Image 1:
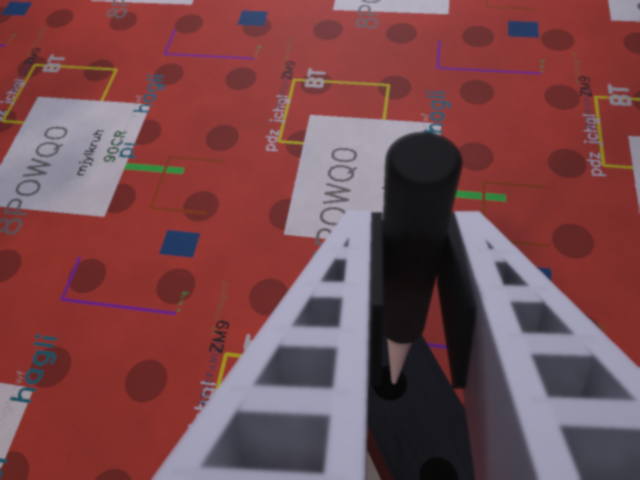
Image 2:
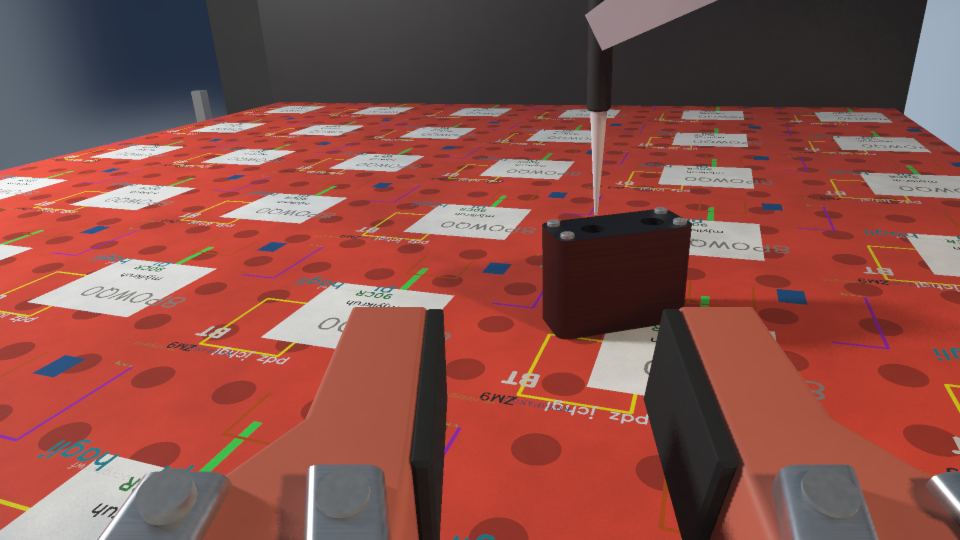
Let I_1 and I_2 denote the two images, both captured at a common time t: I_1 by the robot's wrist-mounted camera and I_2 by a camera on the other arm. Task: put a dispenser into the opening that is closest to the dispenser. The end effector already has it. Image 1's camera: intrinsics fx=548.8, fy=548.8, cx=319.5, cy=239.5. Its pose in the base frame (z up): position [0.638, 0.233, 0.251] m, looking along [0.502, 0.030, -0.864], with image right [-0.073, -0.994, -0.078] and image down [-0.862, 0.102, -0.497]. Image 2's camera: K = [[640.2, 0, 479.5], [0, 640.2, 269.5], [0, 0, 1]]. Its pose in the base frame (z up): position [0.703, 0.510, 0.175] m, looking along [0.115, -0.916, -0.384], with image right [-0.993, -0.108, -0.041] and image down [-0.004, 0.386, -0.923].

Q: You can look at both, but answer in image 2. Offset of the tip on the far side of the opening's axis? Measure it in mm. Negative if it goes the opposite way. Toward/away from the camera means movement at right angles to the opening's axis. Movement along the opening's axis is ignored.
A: 1.1
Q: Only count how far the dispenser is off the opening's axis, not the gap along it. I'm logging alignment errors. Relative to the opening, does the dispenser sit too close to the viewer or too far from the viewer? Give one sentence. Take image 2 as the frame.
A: It sits too far from the viewer.
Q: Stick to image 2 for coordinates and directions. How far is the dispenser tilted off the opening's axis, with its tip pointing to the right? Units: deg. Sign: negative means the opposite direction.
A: 0
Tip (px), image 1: [394, 381]
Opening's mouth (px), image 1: [389, 382]
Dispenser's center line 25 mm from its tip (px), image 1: [397, 355]
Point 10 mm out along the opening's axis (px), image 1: [390, 373]
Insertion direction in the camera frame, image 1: [0.08, 0.50, 0.86]
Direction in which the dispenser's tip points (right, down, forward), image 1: [0.08, 0.50, 0.86]
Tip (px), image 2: [595, 214]
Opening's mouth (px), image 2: [592, 228]
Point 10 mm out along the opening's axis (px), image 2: [593, 208]
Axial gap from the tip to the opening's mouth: 6.6 mm
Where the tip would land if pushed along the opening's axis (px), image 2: [595, 228]
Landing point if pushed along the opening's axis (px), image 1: [393, 386]
